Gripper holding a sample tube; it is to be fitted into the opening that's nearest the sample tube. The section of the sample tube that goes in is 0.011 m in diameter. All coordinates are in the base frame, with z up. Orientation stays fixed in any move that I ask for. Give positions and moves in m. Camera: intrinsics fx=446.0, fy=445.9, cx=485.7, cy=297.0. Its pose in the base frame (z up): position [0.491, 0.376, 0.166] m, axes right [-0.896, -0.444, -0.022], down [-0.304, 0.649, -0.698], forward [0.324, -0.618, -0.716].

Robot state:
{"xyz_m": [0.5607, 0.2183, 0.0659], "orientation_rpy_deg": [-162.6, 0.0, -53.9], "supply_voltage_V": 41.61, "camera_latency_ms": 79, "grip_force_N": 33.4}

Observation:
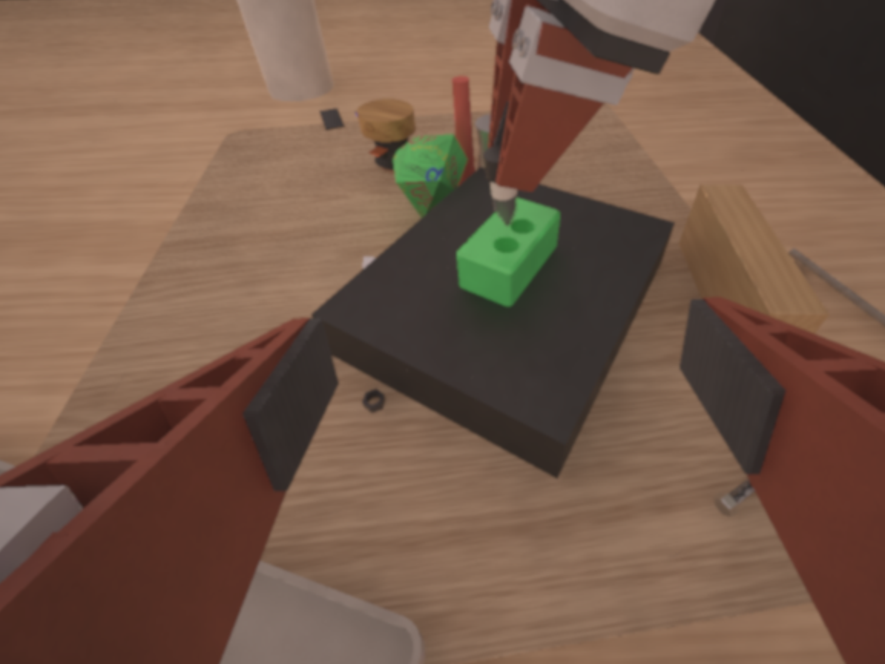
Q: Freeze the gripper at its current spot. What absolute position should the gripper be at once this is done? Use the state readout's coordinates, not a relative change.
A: [0.5607, 0.2183, 0.0659]
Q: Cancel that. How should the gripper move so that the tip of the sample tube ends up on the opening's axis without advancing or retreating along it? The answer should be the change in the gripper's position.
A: [-0.0008, 0.0031, 0.0000]
